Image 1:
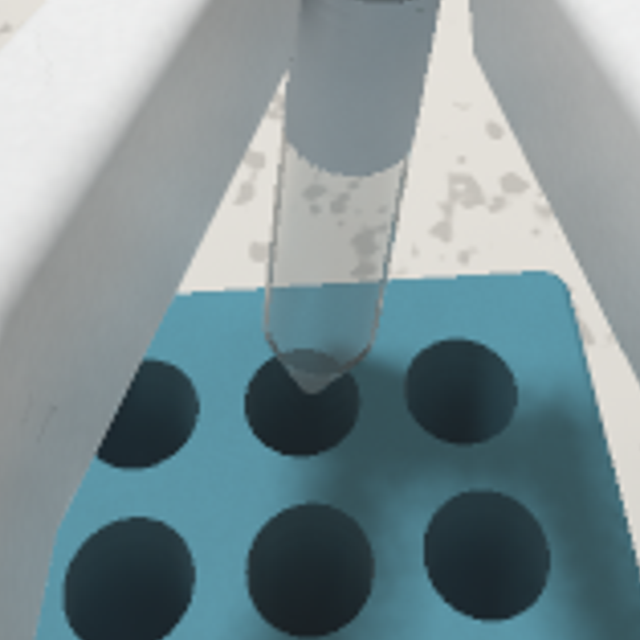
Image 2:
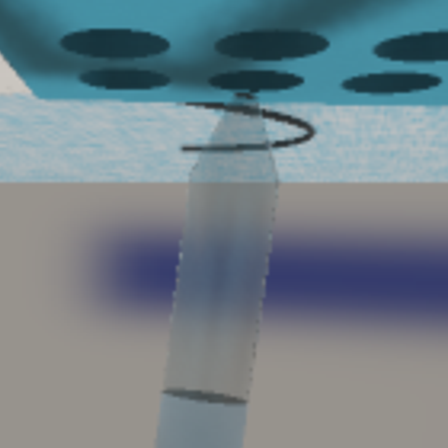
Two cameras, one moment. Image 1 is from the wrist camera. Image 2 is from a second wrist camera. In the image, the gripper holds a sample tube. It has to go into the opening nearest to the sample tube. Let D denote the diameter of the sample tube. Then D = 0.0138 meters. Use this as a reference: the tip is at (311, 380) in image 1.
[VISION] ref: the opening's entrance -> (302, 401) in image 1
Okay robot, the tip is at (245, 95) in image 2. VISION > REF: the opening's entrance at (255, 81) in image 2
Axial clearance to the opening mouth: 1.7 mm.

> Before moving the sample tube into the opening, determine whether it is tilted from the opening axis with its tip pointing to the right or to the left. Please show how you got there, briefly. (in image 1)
Tip at (311, 380)
50 mm back along its center line: (352, 101)
If it were straight, that would be at (313, 88)
The difference has a component of 39.2 px to the right
At about 9.77 px/mm, that's 39.2 / 9.77 = 4.0 mm
Its tail end leans asin(4.0 / 50) = 5° that way, so its tip points to the left
Answer: left

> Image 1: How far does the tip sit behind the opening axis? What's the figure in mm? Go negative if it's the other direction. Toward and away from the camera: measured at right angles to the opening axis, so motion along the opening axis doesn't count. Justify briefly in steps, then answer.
Image 1: tip at (311, 380), opening at (302, 401)
Image 2: tip at (245, 95), opening at (255, 81)
Let g be the gap along the axis, d the offset away from image 1's camera, and s the offset to the right in image 1
s ≈ 1.1 mm
In image 1 it looks 2.3 mm out along the axis: 0.53 g + 0.85 d - 0.01 s = 2.3
In image 2 it looks 2.0 mm out along the axis: 0.98 g + 0.21 d - 0.03 s = 2.0
Solving: g = 1.7 mm, d = 1.6 mm
Answer: 1.6

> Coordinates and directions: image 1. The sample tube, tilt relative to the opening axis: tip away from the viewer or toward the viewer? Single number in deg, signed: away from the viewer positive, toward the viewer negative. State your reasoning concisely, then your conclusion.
If it were straight, the sample tube would be seen about 33° from end-on
It's seen about 32° from end-on
Its tail end leans 33 - 32 = 1° toward the viewer, so its tip points away from the viewer
Answer: 1
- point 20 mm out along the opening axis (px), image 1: (302, 298)
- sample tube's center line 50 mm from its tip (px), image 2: (202, 415)
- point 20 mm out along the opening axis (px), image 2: (247, 217)
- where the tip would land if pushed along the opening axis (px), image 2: (246, 84)
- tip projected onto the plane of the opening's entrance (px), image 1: (311, 388)
